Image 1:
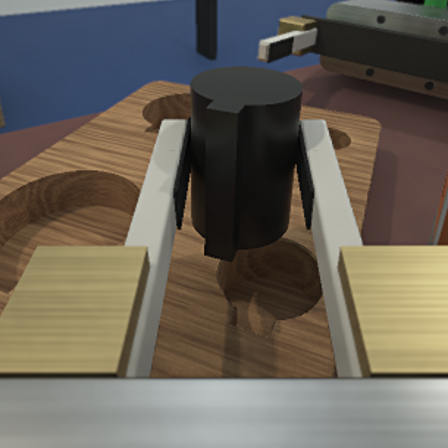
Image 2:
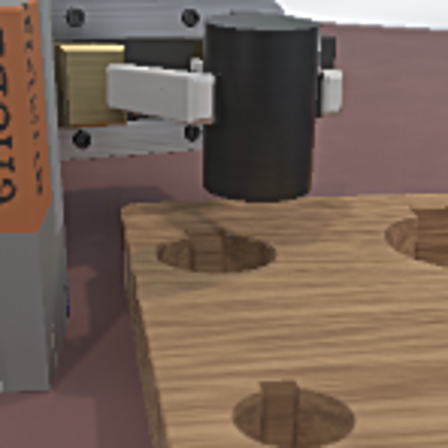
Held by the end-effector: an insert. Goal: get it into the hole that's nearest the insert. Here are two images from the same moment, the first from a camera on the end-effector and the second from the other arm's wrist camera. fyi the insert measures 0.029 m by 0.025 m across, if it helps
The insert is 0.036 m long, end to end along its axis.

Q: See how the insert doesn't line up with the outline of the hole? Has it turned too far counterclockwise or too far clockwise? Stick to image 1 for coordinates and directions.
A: counterclockwise
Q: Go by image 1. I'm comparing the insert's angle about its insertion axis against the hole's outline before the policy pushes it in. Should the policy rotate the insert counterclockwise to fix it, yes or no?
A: No.
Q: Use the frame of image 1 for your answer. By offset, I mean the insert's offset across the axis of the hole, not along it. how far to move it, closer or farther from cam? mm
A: closer, 3.1 mm
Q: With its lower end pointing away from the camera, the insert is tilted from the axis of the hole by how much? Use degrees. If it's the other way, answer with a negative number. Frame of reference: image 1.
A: -2
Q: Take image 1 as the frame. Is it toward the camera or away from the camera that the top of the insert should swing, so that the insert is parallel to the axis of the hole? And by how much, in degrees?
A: toward, 2°
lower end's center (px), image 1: (240, 216)
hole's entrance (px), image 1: (271, 273)
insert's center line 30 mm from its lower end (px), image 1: (245, 108)
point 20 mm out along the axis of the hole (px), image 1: (276, 212)
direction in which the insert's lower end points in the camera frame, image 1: [-0.04, 0.92, 0.39]
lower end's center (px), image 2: (256, 185)
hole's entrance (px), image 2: (215, 252)
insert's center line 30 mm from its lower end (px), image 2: (261, 50)
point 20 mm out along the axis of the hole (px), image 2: (216, 168)
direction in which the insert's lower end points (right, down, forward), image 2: [-0.03, 0.89, 0.45]
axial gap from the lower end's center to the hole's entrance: 15.8 mm
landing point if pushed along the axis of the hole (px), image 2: (255, 251)
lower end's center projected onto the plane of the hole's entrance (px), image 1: (238, 262)
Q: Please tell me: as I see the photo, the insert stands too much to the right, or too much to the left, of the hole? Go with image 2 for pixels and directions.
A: Too much to the right
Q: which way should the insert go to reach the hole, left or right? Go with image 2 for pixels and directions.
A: left
